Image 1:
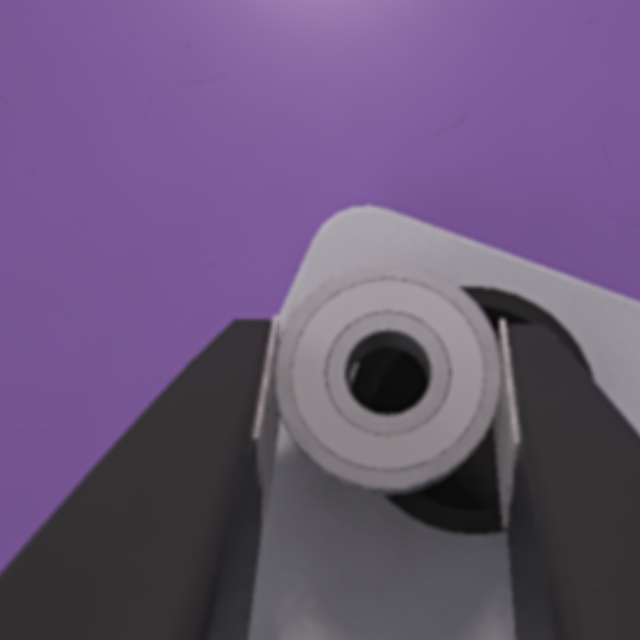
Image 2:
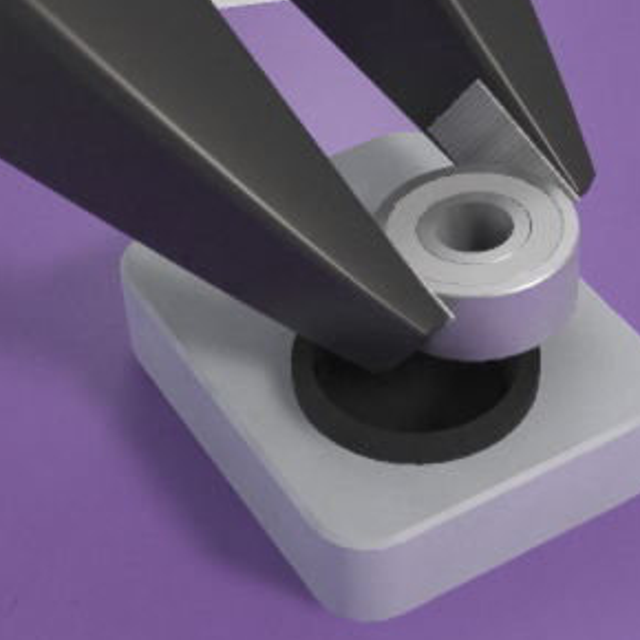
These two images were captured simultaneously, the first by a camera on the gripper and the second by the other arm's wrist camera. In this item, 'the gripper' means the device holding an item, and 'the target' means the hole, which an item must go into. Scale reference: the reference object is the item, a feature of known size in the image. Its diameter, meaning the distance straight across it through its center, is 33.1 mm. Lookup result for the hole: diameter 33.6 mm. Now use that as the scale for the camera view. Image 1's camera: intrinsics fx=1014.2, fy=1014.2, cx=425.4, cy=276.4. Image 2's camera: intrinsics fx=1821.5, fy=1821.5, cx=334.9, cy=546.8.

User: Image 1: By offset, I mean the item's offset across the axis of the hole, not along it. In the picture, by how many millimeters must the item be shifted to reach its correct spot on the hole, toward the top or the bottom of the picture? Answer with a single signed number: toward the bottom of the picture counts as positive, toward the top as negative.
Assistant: +2 mm

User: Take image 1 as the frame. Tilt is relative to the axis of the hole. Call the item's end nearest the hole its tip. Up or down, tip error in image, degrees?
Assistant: Up 4°

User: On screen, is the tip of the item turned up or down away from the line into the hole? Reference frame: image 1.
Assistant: up

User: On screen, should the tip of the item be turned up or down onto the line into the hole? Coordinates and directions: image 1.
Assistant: down

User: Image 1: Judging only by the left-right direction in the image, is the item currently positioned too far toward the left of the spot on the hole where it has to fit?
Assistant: Yes

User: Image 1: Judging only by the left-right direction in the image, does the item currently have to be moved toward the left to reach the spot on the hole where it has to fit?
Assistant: No
